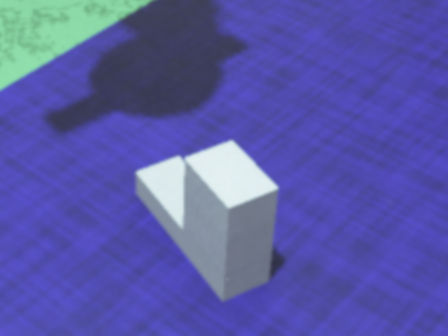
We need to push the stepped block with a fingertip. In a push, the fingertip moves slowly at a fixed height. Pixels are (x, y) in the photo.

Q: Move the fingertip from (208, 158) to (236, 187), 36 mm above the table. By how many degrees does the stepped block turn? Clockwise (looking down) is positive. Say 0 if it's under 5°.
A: 10
